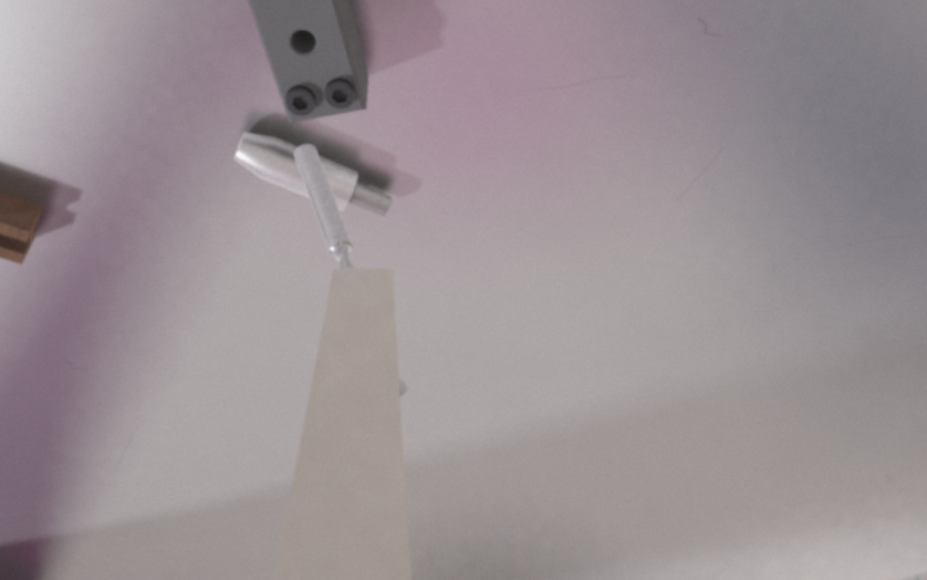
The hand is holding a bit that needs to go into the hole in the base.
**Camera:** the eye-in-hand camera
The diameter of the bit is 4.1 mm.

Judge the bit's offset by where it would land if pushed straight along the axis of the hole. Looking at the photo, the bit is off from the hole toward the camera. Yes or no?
No
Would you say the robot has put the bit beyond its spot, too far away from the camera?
Yes
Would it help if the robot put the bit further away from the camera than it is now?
No
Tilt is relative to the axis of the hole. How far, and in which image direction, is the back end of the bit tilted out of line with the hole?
22° to the right
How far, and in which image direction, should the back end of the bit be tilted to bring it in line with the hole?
22° to the left
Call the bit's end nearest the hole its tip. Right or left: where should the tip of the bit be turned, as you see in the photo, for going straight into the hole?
right
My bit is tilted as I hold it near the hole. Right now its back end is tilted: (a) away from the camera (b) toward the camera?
a
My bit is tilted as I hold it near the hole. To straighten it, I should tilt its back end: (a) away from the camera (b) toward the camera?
b
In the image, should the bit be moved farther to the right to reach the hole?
No
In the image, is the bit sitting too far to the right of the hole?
Yes
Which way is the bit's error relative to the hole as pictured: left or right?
Right
